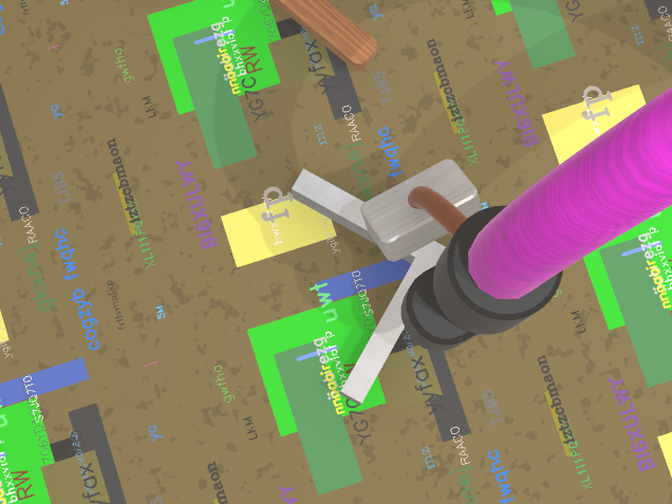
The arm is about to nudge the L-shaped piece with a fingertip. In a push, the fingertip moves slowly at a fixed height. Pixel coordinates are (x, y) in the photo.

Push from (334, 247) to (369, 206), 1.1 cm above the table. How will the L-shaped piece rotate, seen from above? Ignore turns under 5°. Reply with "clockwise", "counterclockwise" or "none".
clockwise
